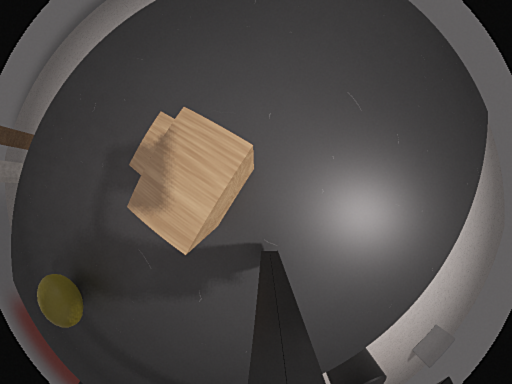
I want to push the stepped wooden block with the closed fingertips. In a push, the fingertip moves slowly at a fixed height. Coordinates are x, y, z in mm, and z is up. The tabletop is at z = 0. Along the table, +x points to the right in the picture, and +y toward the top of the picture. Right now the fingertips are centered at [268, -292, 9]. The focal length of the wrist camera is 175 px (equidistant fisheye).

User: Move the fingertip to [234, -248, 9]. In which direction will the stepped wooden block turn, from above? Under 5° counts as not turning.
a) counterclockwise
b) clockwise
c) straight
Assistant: c
